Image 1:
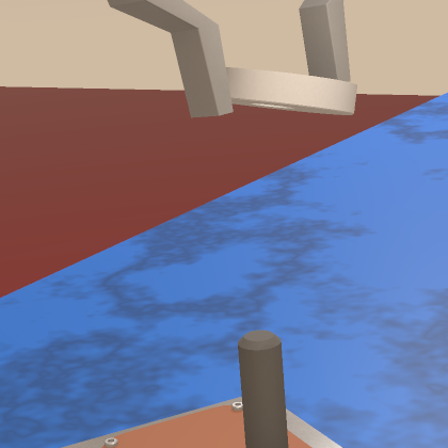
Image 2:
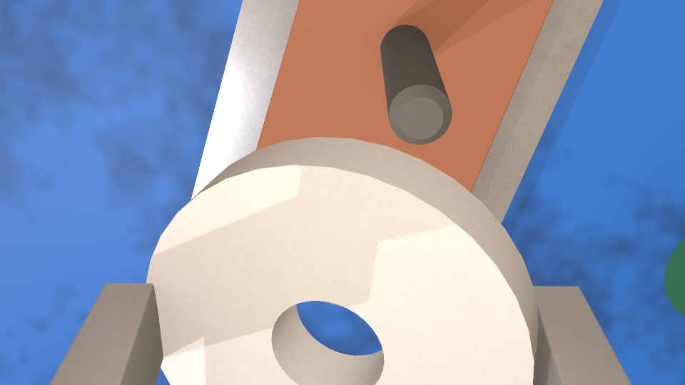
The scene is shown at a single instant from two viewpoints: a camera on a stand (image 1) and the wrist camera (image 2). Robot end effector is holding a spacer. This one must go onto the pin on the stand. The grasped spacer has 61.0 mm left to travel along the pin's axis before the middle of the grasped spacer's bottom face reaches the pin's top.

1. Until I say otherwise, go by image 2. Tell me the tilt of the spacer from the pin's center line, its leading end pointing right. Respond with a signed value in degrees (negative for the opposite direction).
16
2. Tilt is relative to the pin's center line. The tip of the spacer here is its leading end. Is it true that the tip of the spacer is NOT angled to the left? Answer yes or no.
yes
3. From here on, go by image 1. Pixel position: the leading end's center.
x=273, y=106
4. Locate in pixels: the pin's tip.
x=258, y=335
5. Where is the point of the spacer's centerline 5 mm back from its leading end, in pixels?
x=275, y=87
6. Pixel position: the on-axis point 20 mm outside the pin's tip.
x=253, y=265
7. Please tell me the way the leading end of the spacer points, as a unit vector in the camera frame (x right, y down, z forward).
[-0.11, 0.99, 0.05]
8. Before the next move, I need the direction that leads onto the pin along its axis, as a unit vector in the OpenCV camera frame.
[0.08, 0.97, 0.24]
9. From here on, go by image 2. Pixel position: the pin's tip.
x=421, y=118
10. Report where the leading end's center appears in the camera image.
x=347, y=310
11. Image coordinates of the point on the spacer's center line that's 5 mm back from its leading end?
x=334, y=335
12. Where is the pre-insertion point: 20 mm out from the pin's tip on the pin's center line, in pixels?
x=430, y=160
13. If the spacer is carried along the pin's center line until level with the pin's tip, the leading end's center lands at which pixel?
x=349, y=124
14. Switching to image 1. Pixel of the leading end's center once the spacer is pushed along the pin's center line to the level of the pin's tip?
x=287, y=320
